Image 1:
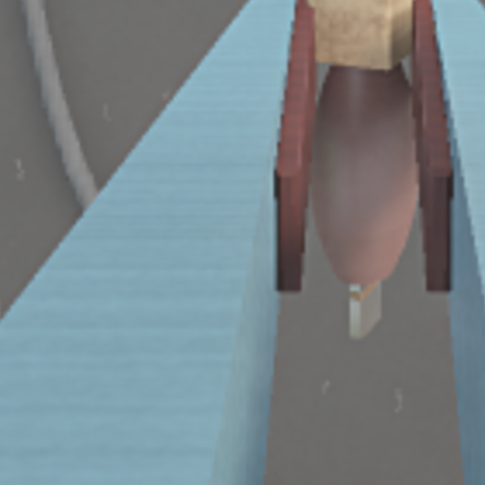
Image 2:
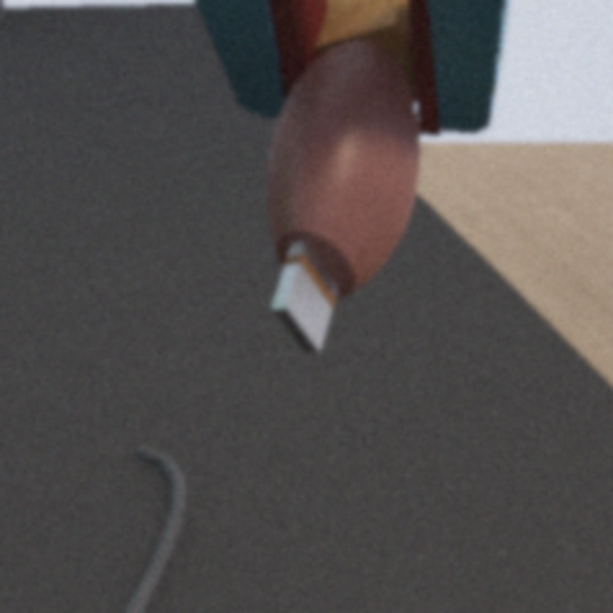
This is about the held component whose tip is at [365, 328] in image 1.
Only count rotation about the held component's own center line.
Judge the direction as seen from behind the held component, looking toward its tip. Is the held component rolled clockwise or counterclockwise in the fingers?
Clockwise
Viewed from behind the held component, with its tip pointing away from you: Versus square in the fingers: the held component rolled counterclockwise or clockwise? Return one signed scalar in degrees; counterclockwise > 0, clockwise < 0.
-23
